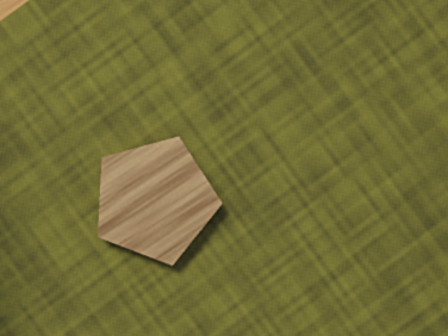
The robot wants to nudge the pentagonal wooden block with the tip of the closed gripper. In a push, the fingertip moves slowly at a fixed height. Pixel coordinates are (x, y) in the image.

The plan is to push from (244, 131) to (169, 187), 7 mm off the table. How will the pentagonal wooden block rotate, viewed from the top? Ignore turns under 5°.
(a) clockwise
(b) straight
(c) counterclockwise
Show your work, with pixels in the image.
In the image, it goes mostly left.
The center of mass is at (154, 200).
The push's line passes through the center of mass.
Pushing left, through the center of mass, slides it with almost no turn.
Answer: b
